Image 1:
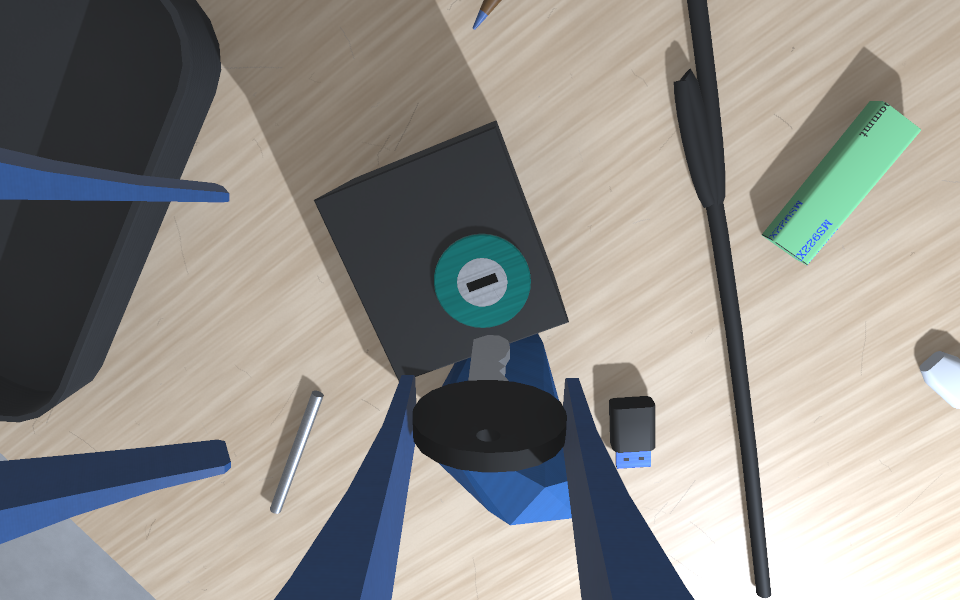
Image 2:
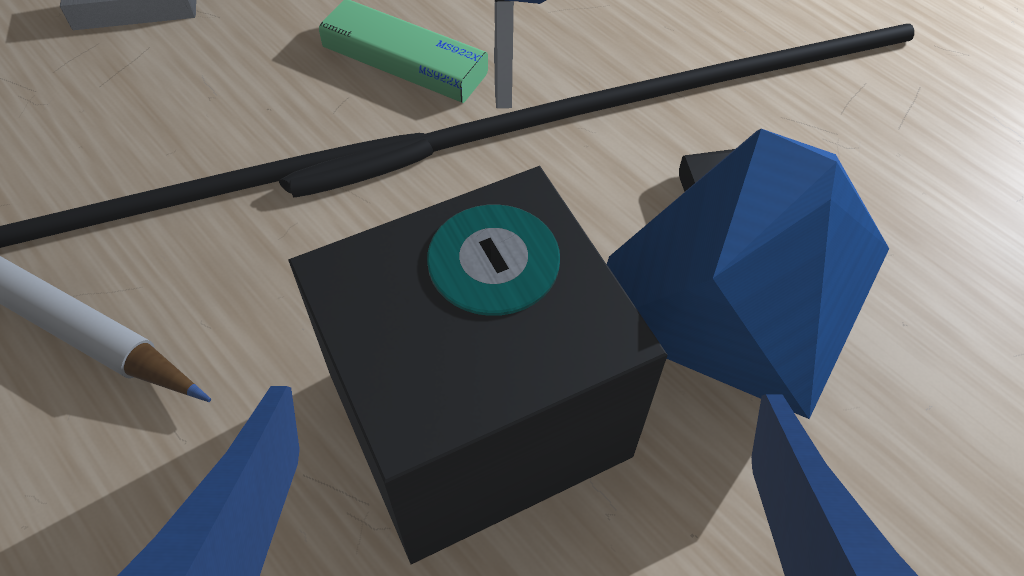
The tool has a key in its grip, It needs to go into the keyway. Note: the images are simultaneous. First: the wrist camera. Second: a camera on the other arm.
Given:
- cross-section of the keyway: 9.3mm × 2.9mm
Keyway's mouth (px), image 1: x=482, y=282
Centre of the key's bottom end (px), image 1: x=493, y=340
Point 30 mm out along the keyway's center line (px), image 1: x=479, y=314
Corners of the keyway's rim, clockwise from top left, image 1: x=465, y=283, x=495, y=272, x=498, y=281, x=469, y=292
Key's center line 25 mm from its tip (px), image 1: x=490, y=385
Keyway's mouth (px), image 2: x=493, y=255
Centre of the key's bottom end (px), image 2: x=502, y=102
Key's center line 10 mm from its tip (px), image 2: x=503, y=59
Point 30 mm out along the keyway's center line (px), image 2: x=492, y=162
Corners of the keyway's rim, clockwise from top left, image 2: x=478, y=242, x=490, y=237, x=509, y=268, x=497, y=273
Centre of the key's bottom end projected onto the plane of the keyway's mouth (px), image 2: x=502, y=241
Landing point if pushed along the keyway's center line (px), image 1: x=494, y=289
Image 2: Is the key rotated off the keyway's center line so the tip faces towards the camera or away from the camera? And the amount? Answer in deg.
0 degrees
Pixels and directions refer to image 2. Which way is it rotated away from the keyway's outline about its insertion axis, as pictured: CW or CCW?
CW
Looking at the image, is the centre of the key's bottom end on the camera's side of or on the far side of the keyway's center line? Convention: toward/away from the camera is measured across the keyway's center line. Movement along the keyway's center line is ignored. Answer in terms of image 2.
Far side
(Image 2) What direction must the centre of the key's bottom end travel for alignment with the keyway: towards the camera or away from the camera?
Towards
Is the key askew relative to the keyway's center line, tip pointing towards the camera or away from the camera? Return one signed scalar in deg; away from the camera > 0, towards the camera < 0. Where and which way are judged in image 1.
0
